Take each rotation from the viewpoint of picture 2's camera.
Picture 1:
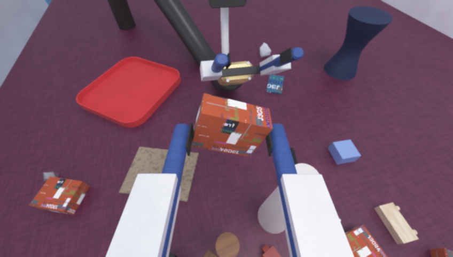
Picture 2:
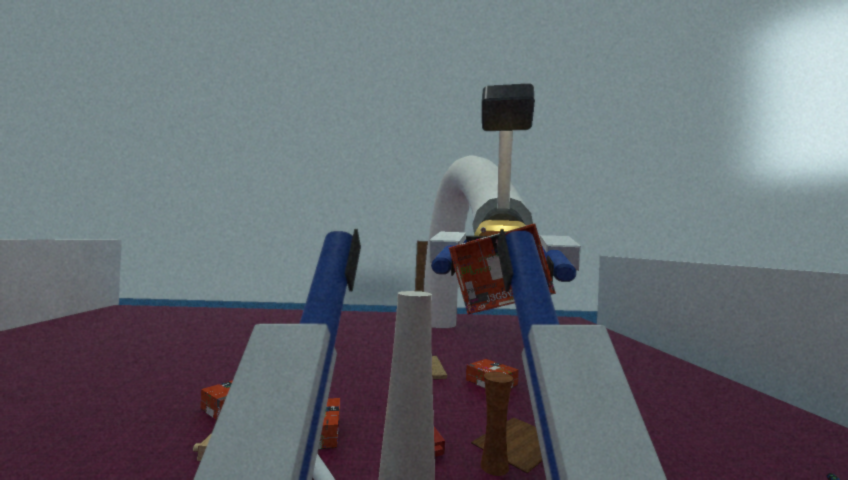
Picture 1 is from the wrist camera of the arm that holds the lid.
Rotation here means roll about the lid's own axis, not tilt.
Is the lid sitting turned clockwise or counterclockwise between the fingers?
Counterclockwise

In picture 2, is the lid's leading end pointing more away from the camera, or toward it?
Toward

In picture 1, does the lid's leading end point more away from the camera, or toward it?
Away
